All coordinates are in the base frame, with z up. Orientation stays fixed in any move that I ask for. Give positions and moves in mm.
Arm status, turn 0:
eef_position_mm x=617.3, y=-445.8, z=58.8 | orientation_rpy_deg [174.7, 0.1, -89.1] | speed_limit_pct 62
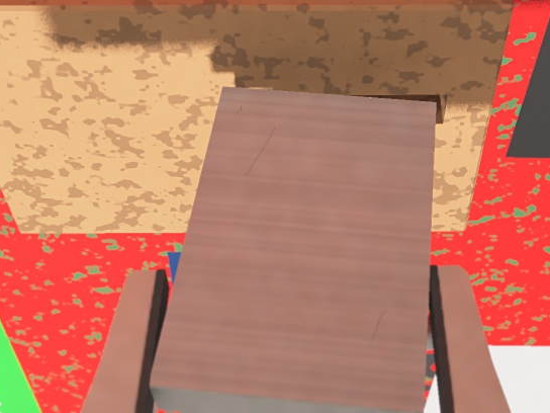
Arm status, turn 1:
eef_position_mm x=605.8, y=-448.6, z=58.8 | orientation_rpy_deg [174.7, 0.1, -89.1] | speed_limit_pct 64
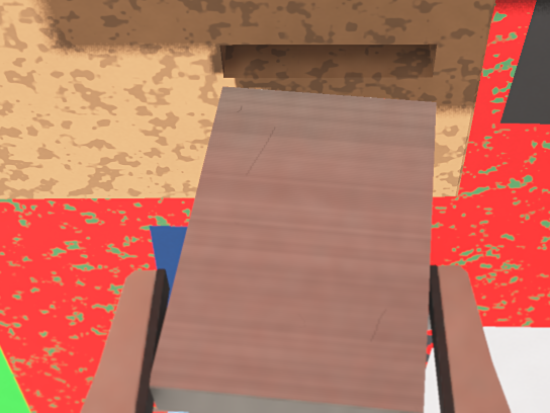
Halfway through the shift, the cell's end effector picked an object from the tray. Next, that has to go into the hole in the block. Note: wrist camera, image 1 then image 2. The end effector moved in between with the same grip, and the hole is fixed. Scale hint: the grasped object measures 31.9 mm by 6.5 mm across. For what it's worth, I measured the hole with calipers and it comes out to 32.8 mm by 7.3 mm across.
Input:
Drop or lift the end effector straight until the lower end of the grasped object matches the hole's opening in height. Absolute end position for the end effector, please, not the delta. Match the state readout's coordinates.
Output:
x=605.8, y=-448.6, z=51.9

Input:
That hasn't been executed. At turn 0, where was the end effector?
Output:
x=617.3, y=-445.8, z=58.8
